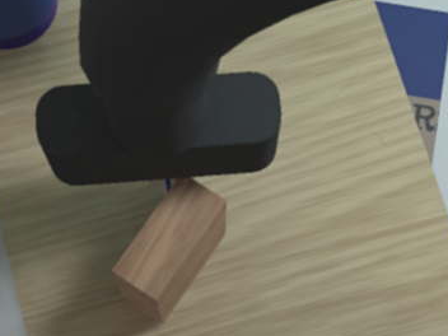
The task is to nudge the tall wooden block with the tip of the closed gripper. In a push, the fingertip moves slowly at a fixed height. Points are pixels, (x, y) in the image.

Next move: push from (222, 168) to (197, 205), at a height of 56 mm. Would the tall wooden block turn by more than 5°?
No.
